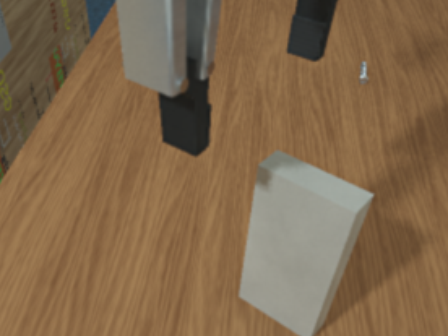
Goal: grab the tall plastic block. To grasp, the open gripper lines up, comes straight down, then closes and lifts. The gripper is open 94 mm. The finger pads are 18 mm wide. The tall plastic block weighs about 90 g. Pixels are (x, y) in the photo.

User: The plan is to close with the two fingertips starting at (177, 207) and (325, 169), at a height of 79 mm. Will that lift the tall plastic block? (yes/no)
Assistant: no
